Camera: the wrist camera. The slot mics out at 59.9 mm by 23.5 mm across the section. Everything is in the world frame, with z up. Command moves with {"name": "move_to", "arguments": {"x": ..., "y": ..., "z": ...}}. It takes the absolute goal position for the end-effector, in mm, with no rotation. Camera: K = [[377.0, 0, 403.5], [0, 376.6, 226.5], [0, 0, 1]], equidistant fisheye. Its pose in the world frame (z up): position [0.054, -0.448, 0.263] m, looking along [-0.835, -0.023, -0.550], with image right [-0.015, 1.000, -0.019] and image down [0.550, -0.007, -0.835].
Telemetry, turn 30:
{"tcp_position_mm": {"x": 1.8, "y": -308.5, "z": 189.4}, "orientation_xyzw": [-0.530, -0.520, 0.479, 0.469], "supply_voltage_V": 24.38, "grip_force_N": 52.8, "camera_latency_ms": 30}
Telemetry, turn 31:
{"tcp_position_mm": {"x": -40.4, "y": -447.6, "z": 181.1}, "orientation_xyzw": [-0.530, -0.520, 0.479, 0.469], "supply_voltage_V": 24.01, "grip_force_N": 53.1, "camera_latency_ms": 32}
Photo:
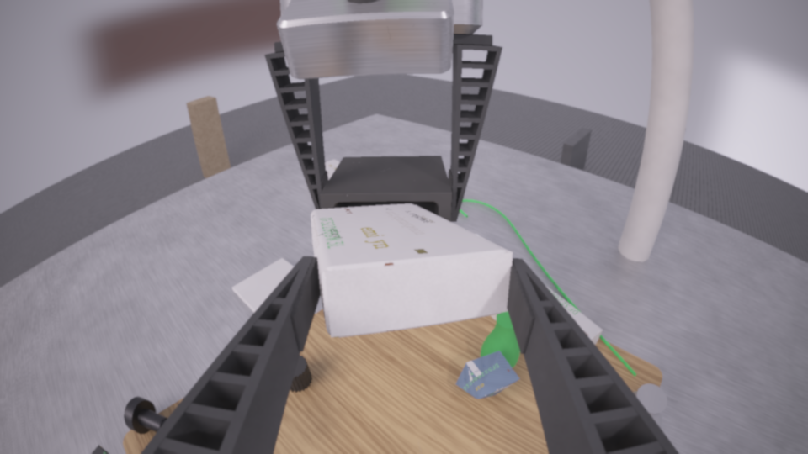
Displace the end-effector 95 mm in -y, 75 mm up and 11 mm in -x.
{"name": "move_to", "arguments": {"x": -51.4, "y": -542.6, "z": 256.1}}
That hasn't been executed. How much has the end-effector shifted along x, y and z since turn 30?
{"x": -42.2, "y": -139.1, "z": -8.3}
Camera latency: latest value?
32 ms
